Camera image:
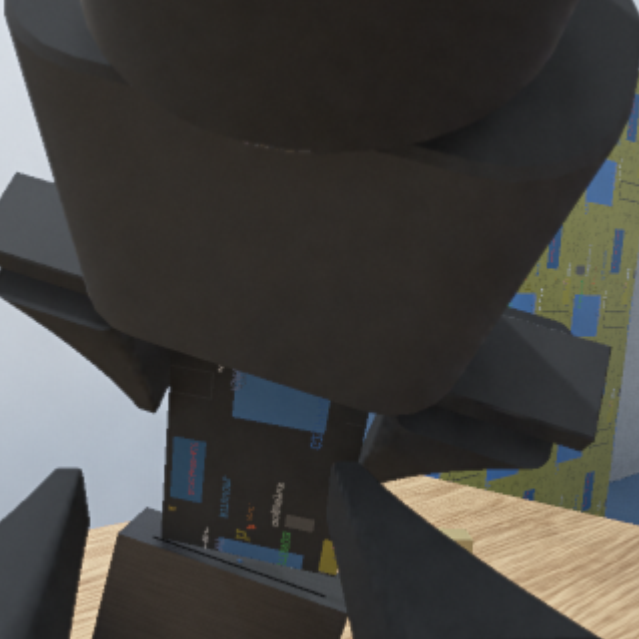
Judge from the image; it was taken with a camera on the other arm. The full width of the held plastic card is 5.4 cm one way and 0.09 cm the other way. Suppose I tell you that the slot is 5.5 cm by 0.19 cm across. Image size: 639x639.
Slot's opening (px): [237, 566]
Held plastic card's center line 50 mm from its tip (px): [265, 405]
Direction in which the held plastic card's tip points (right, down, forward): [-0.08, 0.88, 0.46]
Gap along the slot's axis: 3 mm
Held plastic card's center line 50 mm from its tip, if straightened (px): [294, 398]

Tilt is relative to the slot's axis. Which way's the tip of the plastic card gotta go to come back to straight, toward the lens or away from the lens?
Toward

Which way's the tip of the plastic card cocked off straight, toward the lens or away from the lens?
Away

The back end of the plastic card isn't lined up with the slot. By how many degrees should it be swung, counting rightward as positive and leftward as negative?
+8°

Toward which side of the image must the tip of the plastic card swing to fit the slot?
Left
